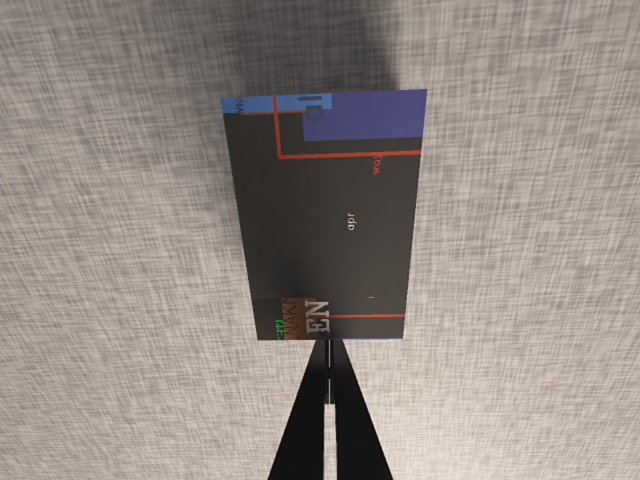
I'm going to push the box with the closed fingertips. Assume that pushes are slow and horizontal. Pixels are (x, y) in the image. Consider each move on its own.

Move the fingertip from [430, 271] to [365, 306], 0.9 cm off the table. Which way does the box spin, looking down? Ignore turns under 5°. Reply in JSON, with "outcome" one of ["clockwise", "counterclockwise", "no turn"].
{"outcome": "clockwise"}

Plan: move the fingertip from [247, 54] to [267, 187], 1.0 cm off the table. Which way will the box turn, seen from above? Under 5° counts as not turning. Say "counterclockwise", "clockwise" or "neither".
counterclockwise

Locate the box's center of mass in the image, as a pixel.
[326, 225]

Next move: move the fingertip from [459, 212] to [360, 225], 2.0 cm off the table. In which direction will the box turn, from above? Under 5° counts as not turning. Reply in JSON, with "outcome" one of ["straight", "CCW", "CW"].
{"outcome": "straight"}

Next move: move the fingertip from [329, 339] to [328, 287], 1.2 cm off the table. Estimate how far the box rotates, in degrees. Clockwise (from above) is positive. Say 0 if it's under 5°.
0

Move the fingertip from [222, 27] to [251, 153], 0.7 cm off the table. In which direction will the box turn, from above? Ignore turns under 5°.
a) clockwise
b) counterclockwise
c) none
b

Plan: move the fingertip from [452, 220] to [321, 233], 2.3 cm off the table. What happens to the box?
It slides along with almost no turn.

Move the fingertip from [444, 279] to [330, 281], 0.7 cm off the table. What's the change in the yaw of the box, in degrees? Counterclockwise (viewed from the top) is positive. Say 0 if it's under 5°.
-31

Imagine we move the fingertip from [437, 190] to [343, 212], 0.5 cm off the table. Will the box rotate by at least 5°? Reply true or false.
false

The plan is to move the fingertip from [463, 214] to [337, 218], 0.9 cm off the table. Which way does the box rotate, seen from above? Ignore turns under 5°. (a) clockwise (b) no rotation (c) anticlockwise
b

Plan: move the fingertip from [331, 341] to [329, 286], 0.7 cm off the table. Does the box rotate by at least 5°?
No.

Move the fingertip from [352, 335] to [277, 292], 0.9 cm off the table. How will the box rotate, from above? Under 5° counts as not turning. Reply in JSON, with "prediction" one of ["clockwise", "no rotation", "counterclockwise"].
{"prediction": "clockwise"}

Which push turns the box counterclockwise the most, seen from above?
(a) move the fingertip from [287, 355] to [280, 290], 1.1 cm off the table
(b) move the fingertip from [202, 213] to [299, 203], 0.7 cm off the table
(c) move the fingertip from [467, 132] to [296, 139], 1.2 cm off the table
(c)

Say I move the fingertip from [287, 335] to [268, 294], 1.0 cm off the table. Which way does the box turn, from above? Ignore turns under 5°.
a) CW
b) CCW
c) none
a

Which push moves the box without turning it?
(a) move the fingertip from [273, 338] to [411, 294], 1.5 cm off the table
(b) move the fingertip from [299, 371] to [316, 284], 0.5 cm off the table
(b)
